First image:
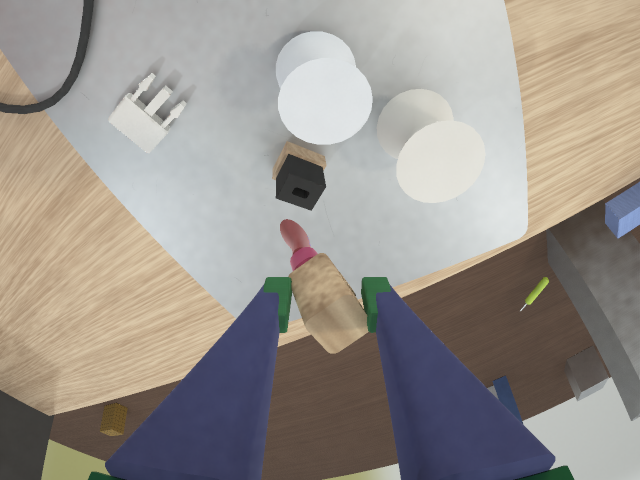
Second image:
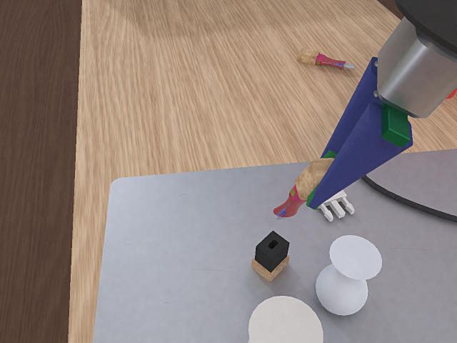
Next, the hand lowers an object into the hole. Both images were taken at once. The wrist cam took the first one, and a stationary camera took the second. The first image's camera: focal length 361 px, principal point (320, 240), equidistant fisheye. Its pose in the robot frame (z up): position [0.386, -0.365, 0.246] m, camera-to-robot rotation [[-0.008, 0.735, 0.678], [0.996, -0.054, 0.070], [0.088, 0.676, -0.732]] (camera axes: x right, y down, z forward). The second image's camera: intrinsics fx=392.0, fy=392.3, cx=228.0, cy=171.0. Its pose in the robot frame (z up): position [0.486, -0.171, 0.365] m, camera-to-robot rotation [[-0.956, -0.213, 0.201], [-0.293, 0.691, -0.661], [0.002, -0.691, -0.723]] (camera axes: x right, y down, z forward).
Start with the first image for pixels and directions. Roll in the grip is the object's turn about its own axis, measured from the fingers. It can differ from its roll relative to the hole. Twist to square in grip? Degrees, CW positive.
+33°
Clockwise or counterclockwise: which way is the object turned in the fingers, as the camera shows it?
counterclockwise
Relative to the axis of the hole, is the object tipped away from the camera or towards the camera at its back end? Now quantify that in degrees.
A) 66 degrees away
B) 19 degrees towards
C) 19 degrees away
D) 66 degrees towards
B
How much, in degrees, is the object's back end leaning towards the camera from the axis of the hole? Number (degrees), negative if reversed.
19
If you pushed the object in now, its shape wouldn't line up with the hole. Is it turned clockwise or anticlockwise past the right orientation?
It's turned clockwise past it.
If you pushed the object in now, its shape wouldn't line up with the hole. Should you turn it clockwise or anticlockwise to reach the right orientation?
Turn it anticlockwise.
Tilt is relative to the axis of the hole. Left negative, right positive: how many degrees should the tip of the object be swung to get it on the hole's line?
10°
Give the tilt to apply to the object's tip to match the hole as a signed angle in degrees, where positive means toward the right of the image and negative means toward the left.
+10°
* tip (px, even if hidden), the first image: (289, 224)
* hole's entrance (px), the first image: (300, 193)
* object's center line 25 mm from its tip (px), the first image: (299, 244)
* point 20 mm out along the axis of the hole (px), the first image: (302, 215)
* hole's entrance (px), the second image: (272, 244)
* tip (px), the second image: (278, 218)
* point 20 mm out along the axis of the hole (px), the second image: (275, 230)
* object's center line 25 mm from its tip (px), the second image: (290, 206)
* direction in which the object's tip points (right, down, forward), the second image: [-0.26, 0.46, 0.85]
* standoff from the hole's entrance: 28 mm
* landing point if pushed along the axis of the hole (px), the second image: (275, 237)
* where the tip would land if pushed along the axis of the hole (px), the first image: (288, 193)
